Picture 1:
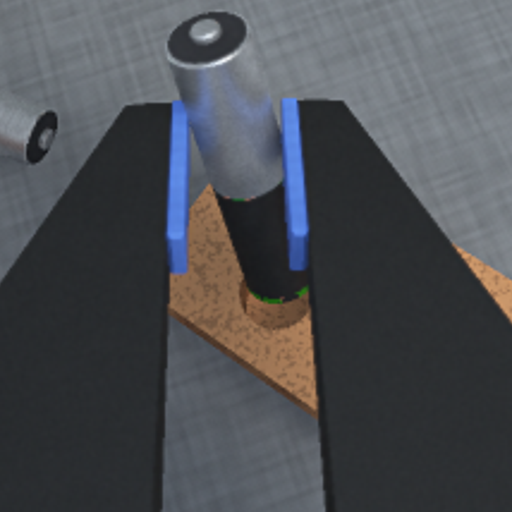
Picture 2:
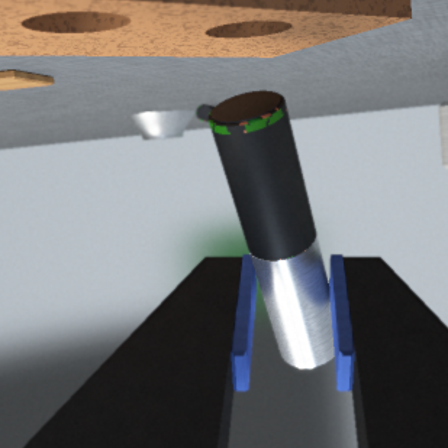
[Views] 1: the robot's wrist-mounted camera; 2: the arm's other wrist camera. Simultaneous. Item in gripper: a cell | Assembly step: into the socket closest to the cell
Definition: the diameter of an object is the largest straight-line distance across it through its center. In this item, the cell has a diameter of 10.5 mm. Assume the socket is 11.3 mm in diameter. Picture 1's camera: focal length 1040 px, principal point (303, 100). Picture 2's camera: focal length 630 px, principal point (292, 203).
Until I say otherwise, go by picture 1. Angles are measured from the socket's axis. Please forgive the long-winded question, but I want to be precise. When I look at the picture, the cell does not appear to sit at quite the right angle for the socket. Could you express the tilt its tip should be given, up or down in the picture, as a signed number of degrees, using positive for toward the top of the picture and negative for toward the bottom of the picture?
+25°
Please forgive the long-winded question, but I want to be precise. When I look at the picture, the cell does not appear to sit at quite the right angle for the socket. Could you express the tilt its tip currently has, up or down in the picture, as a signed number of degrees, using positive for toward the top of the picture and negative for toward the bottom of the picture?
-25°
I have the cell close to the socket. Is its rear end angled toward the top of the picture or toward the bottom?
Top
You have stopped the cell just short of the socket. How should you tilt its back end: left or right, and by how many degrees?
Right, 9°
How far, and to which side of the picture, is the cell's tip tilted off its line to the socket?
9° to the right
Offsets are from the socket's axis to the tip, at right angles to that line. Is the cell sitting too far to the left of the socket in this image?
No
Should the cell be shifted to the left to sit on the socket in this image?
Yes
